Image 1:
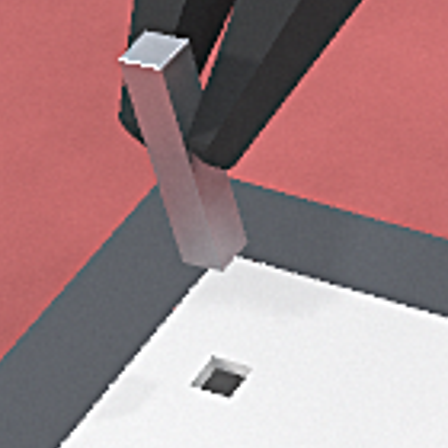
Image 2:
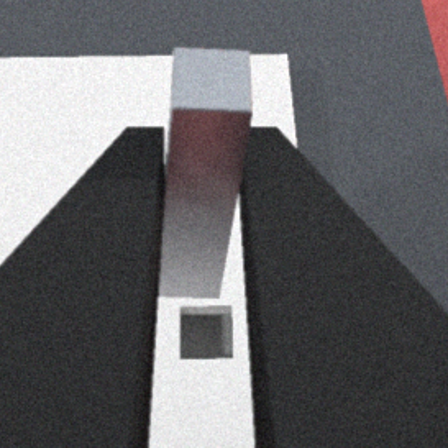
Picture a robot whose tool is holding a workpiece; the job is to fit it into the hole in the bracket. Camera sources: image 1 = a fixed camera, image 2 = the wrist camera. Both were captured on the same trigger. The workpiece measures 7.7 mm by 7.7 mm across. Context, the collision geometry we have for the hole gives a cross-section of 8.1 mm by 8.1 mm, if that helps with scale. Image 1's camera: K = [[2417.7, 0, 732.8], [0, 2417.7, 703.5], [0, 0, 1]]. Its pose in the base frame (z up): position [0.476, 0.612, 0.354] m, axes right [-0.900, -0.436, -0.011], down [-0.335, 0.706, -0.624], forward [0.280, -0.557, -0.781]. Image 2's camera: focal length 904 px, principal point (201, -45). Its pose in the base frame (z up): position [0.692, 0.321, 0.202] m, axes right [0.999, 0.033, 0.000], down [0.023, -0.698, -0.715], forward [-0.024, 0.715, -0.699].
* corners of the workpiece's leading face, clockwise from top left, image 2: (159, 240), (218, 242), (219, 299), (157, 297)
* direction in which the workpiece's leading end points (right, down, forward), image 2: [-0.07, 0.72, 0.69]
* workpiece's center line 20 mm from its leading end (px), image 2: (199, 185)
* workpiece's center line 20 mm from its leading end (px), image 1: (185, 154)
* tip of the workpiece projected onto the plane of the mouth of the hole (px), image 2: (190, 352)
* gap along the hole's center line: 0.026 m
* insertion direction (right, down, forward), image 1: [0.01, 0.62, 0.78]
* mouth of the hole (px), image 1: (221, 376)

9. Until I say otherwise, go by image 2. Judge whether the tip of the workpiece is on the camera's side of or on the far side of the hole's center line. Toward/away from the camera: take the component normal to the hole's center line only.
camera's side

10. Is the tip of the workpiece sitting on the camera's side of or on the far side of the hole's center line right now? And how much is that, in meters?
0.003 m to the camera's side
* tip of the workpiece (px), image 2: (188, 269)

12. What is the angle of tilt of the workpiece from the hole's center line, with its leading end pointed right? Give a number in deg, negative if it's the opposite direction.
-4

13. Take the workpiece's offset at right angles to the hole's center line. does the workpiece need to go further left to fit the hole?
no

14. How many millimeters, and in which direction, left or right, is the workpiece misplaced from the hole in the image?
2 mm, left
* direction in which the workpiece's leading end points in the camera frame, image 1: [0.08, 0.64, 0.76]
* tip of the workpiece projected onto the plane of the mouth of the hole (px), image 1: (242, 369)
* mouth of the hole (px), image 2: (206, 331)
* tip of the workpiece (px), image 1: (215, 253)
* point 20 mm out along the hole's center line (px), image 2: (206, 269)

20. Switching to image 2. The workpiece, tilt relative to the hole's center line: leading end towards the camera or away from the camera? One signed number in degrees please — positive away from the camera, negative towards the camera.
0
